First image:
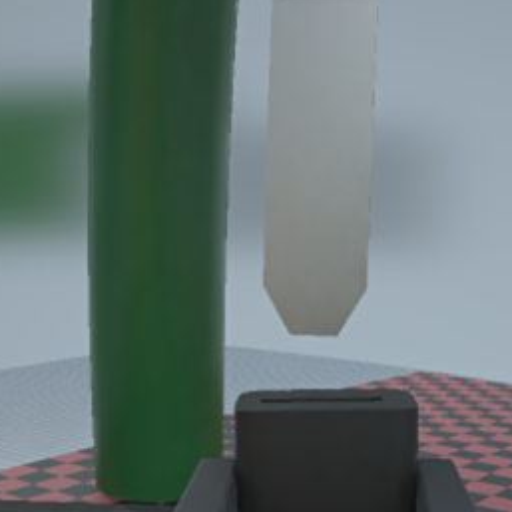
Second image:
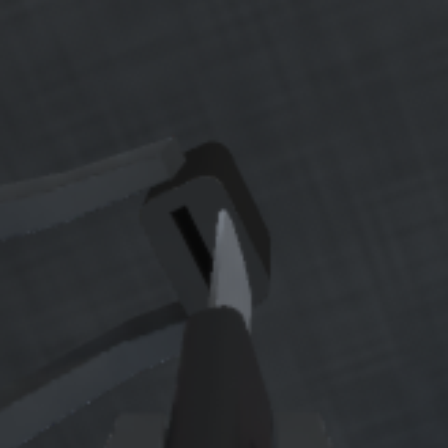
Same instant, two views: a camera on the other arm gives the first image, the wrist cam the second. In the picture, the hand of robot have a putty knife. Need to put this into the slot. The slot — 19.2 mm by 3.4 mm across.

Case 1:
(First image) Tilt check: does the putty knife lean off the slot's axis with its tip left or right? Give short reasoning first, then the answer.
Tip at x=313, y=335
50 mm back along its center line: x=323, y=34
If it were straight, that would be at x=311, y=35
The difference has a component of 12.2 px right
At about 6.29 px/mm, that's 12.2 / 6.29 = 1.9 mm
Its tail end leans asin(1.9 / 50) = 2° that way, so its tip points left
Final answer: left
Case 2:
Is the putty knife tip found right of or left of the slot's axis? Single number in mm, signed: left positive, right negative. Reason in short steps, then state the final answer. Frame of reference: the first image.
Tip at x=313, y=335, slot at x=322, y=399
Gap along the axis ≈ 9.2 mm
Pushed straight in, it lands at x=313, y=390
Its miss has a component of 8.2 px left
Scale that way ≈ 6.22 px/mm
Offset = 8.2 / 6.22 = 1.3 mm
Final answer: +1.3
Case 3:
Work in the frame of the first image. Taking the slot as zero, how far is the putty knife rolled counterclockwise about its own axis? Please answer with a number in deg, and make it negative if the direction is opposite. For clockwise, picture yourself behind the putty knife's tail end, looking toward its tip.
-9
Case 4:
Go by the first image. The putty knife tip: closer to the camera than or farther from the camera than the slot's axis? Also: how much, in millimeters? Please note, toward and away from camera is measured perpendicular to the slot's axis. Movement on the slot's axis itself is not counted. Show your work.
The first image: tip at x=313, y=335, slot at x=322, y=399
The second image: tip at x=236, y=240, slot at x=199, y=251
Let g be the gap along the axis, d the offset away from the first image's camera, and s the offset to the right in the first image
s ≈ -1.3 mm
In the first image it looks 10.6 mm out along the axis: 0.98 g + 0.19 d = 10.6
In the second image it looks 6.3 mm across the axis (right is positive): 0.81 d + 0.58 s = 6.3
Solving: g = 9.1 mm, d = 8.7 mm
Final answer: 8.7 mm farther
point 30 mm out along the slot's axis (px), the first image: x=320, y=207
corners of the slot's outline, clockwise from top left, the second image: x=169, y=212, x=185, y=204, x=228, y=290, x=212, y=297
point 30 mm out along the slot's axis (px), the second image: x=190, y=299
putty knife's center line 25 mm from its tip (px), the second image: x=233, y=286
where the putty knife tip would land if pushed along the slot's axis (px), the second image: x=237, y=227
